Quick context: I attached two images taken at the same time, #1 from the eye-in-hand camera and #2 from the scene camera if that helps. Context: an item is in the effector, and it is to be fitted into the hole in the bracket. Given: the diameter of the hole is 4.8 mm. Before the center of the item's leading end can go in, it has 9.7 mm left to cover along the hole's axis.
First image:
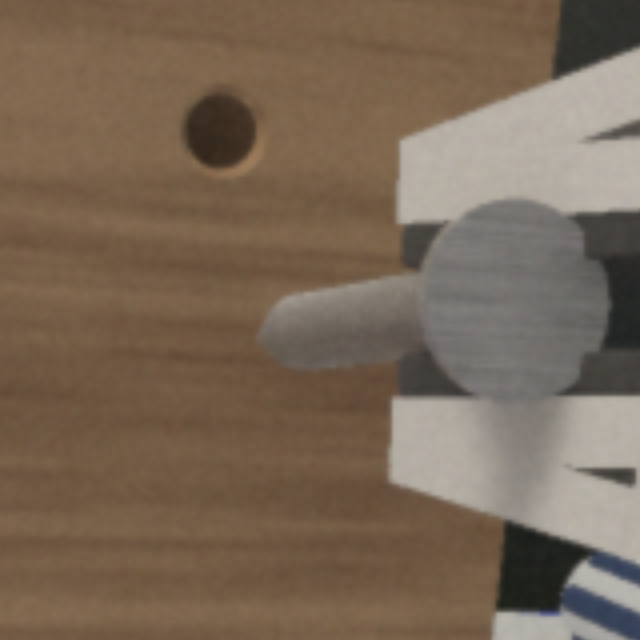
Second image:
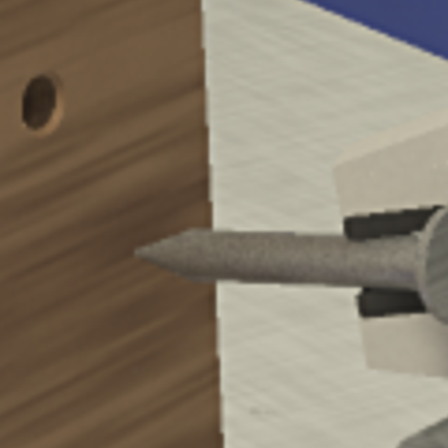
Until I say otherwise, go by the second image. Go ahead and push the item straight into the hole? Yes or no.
No. Tilt the item's tail end 8 degrees down in the image and 6 degrees farther from the camera, pivoting on its tip. Move the item 11 mm up in the image and 5 mm closer to the camera. Then push it straight in.

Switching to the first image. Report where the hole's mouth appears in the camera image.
(224, 131)

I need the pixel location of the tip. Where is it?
(261, 338)

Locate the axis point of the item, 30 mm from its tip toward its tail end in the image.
(471, 307)

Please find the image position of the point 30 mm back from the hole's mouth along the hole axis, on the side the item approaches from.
(430, 159)

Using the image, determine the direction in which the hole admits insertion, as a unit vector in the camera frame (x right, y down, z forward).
[-0.45, -0.19, 0.87]

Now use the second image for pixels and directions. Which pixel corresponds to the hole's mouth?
(43, 103)

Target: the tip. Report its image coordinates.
(137, 253)

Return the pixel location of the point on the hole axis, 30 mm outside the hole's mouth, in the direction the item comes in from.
(325, 159)

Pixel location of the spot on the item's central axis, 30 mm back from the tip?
(410, 263)

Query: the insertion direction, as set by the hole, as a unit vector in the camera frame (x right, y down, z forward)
[-0.79, -0.20, 0.57]

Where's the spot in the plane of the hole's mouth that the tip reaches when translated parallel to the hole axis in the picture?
(50, 233)

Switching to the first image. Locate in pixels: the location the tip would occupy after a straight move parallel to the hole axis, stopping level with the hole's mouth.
(204, 319)

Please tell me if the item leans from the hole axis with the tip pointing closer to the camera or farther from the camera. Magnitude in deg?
farther, 4 degrees

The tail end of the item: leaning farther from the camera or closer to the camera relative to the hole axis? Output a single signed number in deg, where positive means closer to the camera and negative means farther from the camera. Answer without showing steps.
+4
